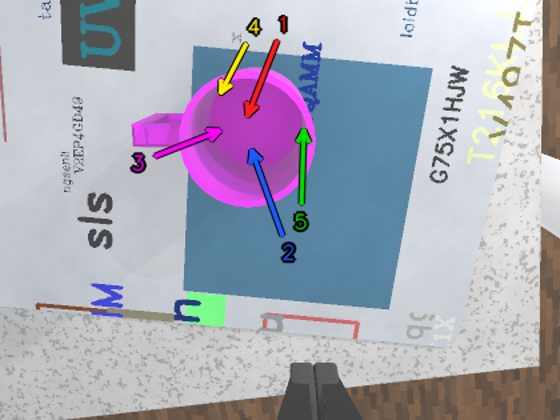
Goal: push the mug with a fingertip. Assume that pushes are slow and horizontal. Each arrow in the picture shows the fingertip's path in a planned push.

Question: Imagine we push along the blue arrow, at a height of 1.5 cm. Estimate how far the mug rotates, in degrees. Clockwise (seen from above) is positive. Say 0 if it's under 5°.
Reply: 0
